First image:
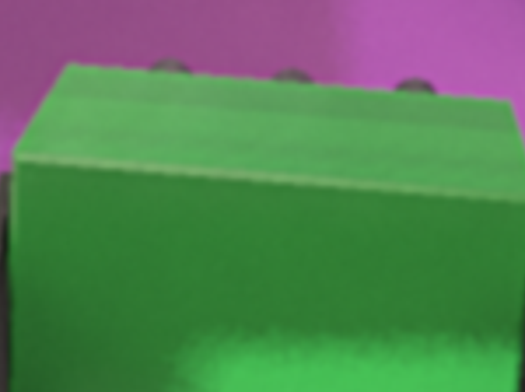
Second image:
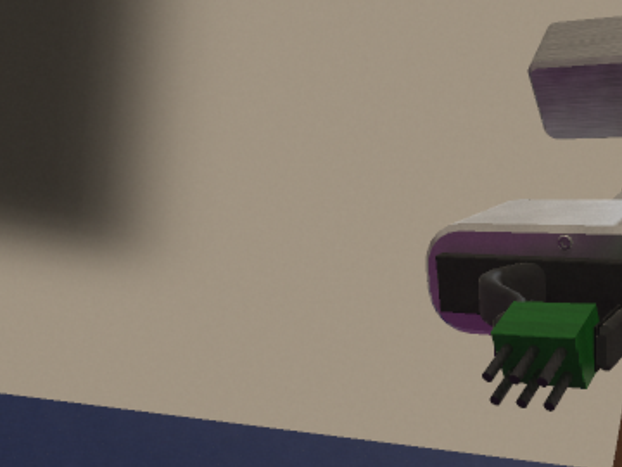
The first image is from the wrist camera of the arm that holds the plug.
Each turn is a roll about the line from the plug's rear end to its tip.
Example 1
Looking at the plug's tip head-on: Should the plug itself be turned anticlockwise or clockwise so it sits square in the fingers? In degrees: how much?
Clockwise, 4 deg
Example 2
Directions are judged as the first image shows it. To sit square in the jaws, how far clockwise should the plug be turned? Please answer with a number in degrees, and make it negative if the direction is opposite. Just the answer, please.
-4
